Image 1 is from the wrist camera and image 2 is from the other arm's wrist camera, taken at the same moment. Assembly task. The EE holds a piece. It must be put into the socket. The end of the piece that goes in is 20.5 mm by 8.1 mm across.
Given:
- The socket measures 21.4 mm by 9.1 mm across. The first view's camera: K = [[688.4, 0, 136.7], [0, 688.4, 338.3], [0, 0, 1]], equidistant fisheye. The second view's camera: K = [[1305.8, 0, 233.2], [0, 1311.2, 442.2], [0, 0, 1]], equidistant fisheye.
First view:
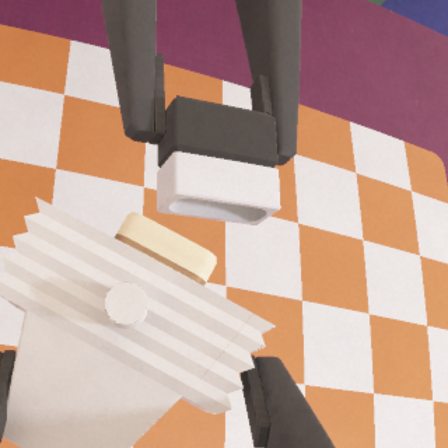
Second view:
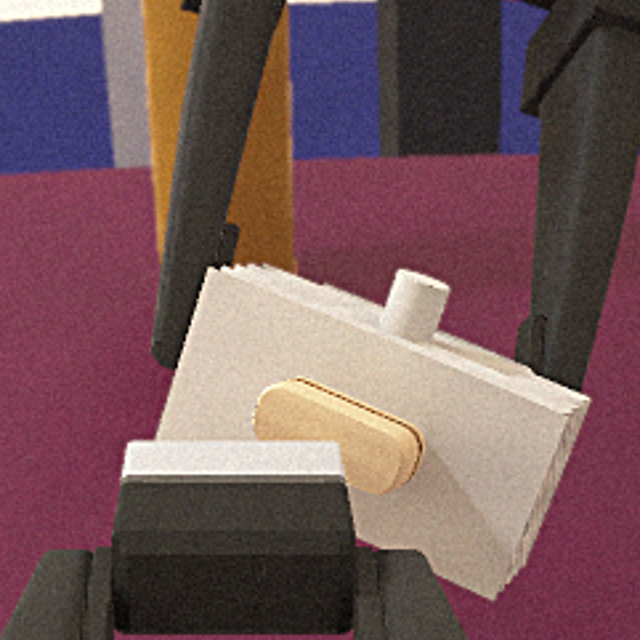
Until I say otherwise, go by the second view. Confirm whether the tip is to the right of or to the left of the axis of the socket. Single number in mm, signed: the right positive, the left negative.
11
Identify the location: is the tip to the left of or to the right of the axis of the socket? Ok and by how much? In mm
right, 11 mm
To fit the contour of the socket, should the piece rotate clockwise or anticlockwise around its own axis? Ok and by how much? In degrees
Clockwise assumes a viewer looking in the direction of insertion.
clockwise, 16 degrees
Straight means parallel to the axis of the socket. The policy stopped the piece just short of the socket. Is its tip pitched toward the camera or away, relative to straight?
Its tip is pitched toward the camera.
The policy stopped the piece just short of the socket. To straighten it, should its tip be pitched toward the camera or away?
Its tip should be pitched away from the camera.
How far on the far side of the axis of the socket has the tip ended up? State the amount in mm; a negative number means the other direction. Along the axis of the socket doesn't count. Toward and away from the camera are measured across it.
-1
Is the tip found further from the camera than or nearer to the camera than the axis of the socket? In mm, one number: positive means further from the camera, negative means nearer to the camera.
-1
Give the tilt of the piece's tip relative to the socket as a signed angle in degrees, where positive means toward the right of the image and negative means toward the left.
-24°
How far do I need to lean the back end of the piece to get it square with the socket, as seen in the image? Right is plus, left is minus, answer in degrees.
-24°
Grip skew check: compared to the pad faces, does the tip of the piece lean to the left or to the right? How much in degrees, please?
left, 28 degrees
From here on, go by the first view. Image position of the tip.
(173, 236)
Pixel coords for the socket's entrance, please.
(218, 210)
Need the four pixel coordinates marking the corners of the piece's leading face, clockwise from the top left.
(131, 209), (217, 255), (213, 263), (131, 219)
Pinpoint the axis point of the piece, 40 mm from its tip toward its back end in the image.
(76, 410)
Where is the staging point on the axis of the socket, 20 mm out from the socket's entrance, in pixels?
(219, 301)
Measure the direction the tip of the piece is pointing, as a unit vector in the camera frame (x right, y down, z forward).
[0.48, -0.87, 0.07]
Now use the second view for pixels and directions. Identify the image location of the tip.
(325, 440)
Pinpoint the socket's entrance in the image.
(233, 487)
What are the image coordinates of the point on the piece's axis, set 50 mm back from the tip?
(439, 390)
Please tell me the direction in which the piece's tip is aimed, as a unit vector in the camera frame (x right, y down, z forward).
[-0.42, 0.16, -0.89]
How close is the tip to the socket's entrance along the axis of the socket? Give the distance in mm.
8 mm
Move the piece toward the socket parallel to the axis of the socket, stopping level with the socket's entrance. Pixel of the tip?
(330, 468)
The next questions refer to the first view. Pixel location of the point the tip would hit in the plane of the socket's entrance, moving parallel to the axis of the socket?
(173, 199)
